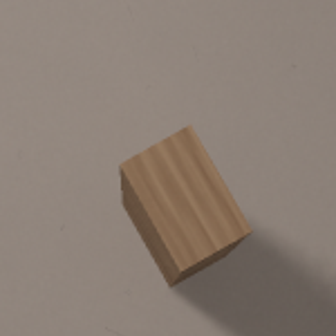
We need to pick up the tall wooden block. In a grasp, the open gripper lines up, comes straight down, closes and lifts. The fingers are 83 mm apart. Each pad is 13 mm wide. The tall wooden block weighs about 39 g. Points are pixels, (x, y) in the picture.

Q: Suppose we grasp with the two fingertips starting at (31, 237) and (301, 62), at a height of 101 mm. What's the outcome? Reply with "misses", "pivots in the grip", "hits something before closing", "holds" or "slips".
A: misses
